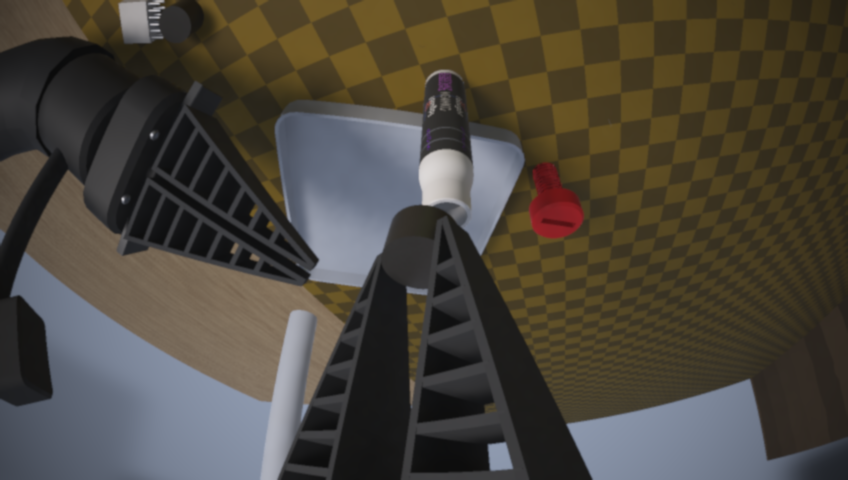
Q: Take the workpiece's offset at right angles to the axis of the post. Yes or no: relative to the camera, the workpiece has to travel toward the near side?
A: No
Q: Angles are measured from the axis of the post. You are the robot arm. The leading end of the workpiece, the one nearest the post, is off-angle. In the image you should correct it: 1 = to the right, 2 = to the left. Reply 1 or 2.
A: 2
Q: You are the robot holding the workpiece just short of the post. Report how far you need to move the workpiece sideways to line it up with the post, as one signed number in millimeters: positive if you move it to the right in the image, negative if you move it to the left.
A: +8.6 mm
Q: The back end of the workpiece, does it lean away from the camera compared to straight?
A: No
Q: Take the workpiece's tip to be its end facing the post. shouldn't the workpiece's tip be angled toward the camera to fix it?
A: yes
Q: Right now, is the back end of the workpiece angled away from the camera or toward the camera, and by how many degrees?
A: Toward the camera, 8 degrees
